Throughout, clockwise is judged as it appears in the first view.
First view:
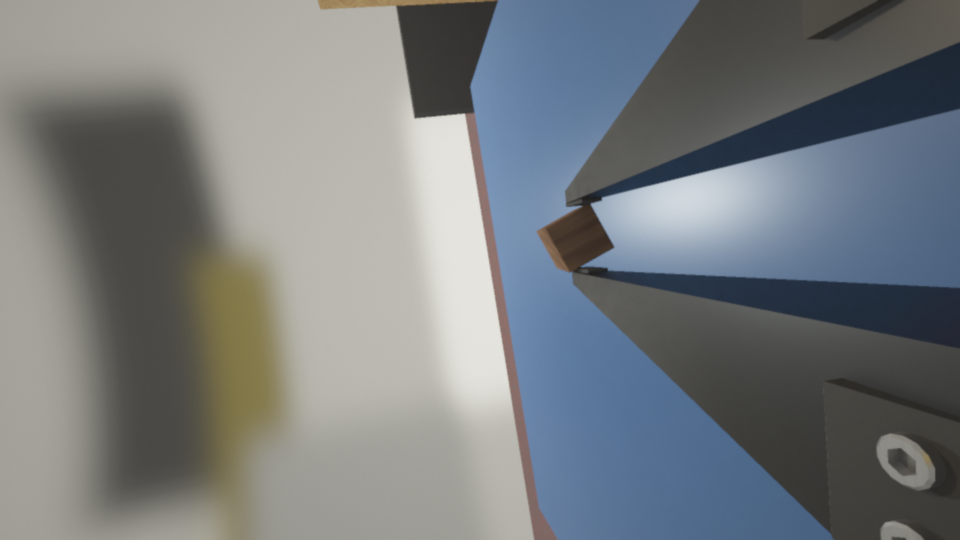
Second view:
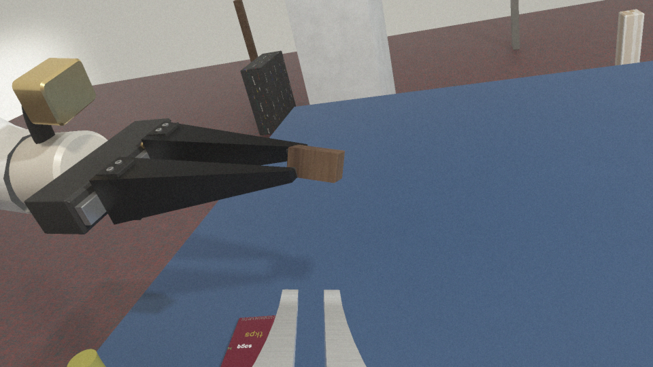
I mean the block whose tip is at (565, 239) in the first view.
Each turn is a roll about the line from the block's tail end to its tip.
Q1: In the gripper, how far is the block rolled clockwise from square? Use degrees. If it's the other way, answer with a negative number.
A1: -24.2
